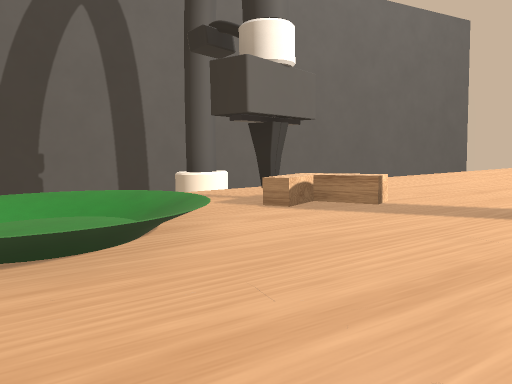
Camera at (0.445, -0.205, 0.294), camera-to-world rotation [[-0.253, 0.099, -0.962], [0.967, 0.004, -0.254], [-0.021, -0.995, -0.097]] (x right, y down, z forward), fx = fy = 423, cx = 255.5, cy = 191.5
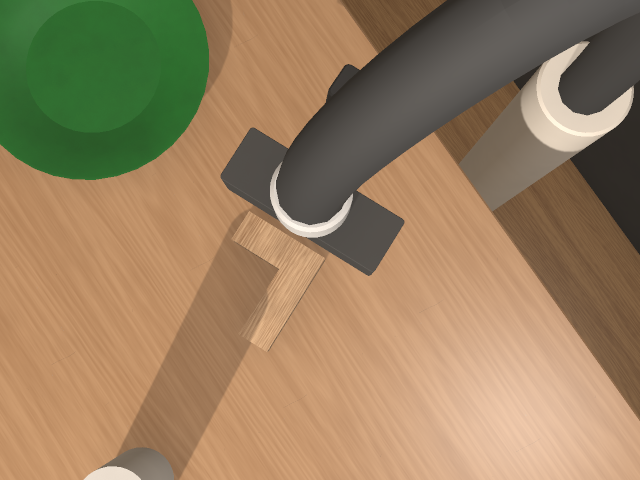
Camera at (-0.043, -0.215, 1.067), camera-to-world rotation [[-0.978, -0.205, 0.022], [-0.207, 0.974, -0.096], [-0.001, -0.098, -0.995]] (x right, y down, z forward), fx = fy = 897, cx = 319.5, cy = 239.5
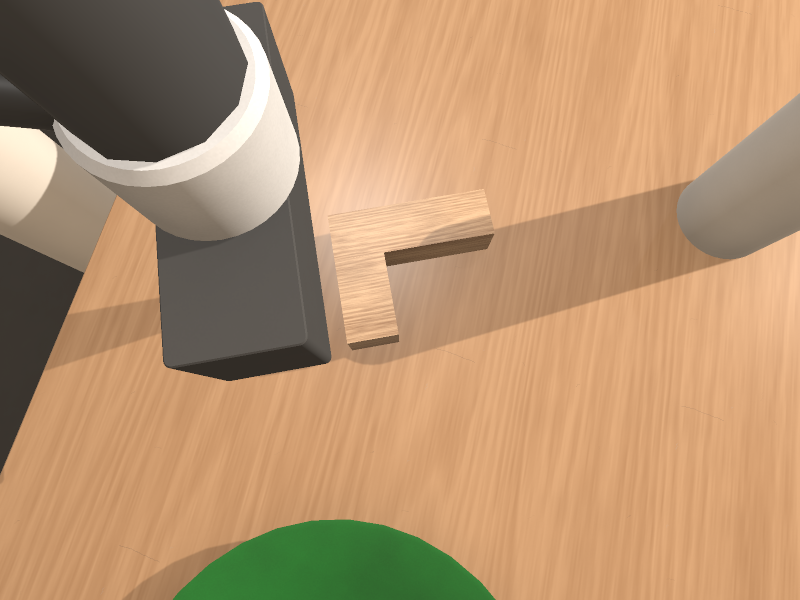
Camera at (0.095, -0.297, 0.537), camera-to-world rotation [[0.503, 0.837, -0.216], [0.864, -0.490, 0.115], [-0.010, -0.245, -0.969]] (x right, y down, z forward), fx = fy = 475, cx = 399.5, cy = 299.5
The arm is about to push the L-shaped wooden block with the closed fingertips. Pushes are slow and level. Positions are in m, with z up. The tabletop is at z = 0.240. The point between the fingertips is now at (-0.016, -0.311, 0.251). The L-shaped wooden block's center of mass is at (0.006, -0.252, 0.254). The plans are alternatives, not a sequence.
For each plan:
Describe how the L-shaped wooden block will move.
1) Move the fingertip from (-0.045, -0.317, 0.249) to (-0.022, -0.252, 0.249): It slides, and turns clockwise by about 25° (seen from above).
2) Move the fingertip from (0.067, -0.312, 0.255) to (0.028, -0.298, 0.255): It slides, and turns clockwise by about 10° (seen from above).
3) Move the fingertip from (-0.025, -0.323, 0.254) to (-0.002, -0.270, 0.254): It slides along with almost no turn.
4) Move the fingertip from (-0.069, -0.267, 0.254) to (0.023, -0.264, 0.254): It slides, and turns counterclockwise by about 40° (seen from above).
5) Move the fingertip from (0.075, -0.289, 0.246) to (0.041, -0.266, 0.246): It slides along with almost no turn.
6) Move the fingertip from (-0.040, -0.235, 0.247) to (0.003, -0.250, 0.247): It slides along with almost no turn.
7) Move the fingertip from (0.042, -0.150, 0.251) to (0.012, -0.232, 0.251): It slides along with almost no turn.
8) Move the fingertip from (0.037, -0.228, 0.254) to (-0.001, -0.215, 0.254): It slides, and turns counterclockwise by about 25° (seen from above).
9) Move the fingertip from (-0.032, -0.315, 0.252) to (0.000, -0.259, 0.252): It slides along with almost no turn.
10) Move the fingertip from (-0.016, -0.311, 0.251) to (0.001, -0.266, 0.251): It slides along with almost no turn.
